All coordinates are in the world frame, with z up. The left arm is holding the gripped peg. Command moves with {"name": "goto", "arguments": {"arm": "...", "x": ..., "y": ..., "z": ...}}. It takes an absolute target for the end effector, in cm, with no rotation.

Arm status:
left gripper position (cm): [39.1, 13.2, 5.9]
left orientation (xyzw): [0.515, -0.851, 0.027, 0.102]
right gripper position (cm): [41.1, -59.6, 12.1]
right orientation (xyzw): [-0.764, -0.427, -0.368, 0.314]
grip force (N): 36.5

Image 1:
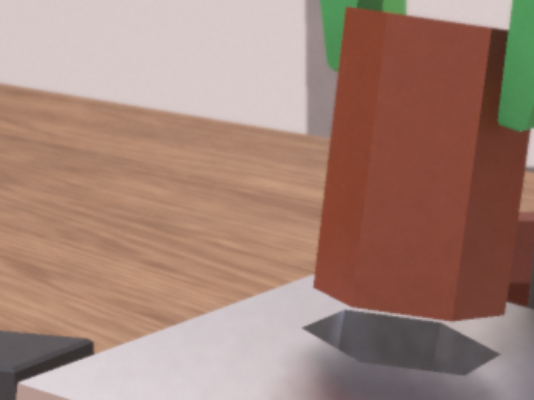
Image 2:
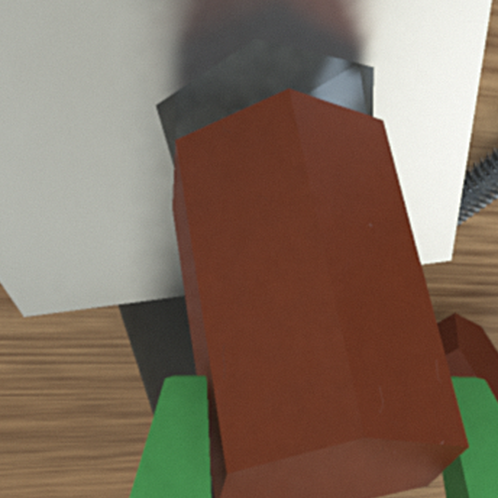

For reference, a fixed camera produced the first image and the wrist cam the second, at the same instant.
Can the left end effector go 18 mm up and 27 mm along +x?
{"name": "goto", "arguments": {"arm": "left", "x": 41.8, "y": 13.2, "z": 7.7}}
